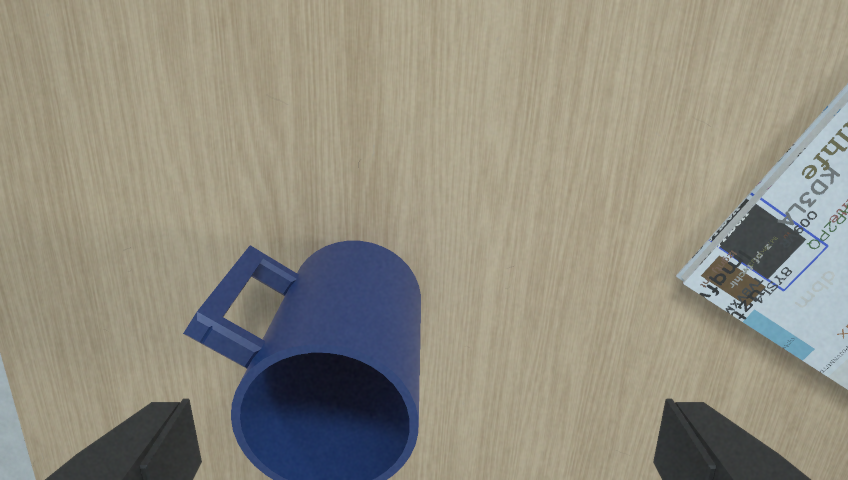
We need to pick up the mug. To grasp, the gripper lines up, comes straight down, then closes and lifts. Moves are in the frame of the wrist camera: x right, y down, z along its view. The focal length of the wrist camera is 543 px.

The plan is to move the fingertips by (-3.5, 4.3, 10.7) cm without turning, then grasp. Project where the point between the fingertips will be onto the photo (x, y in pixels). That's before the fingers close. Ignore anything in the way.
(341, 445)

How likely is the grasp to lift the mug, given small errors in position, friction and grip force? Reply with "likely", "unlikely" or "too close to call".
likely
